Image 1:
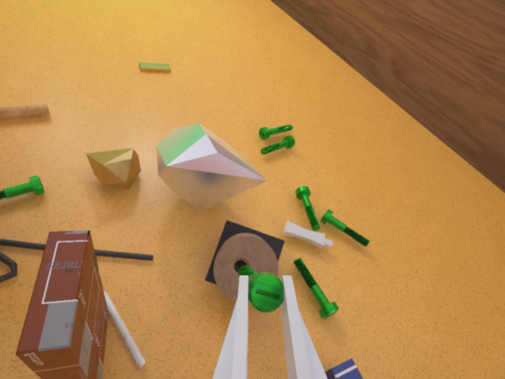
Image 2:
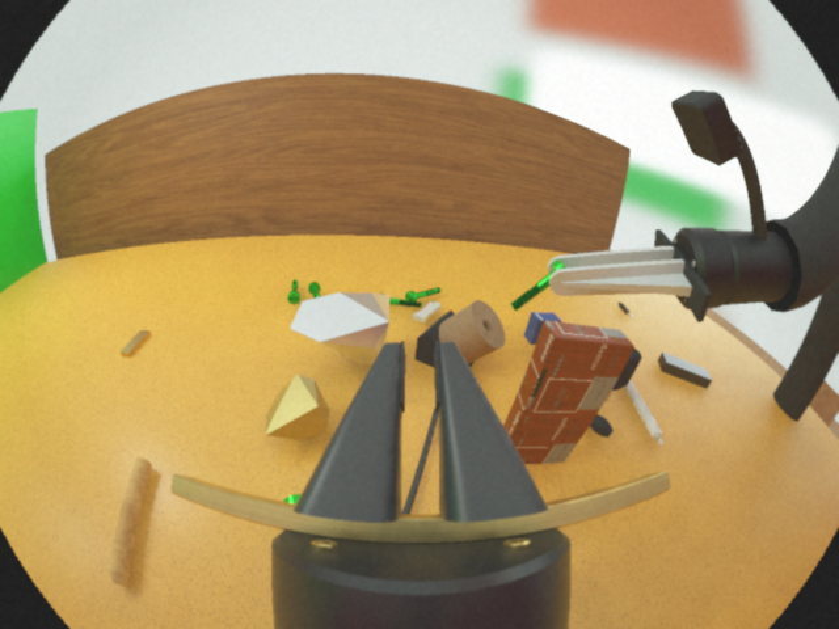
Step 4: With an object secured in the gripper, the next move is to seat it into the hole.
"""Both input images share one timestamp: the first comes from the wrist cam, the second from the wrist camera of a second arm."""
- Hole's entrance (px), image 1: (240, 267)
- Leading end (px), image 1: (244, 272)
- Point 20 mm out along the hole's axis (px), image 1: (240, 273)
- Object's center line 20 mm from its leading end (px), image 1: (252, 279)
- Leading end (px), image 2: (513, 307)
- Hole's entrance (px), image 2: (488, 325)
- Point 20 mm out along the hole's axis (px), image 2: (508, 313)
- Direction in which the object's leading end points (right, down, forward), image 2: [-0.67, 0.57, 0.47]
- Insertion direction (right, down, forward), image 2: [-0.64, 0.46, 0.61]
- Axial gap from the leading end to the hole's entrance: 26 mm
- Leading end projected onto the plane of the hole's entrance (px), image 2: (487, 322)
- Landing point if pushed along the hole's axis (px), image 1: (244, 264)
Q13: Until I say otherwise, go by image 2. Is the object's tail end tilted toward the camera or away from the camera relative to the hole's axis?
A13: Away
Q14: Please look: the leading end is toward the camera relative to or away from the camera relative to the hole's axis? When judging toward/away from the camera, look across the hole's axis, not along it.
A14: Away
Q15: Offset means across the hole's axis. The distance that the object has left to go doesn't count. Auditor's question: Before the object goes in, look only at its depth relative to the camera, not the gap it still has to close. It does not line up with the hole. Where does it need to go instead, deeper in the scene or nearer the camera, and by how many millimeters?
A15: Nearer the camera, 1 mm
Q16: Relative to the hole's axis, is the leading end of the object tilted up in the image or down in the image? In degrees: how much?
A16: 5.7 degrees down
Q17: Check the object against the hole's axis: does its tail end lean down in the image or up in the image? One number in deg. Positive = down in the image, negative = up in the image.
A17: -5.7
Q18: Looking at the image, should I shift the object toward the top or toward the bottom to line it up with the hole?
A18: Shift it toward the bottom of the image.
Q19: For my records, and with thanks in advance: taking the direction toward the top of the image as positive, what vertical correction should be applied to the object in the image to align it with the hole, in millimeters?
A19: -2 mm
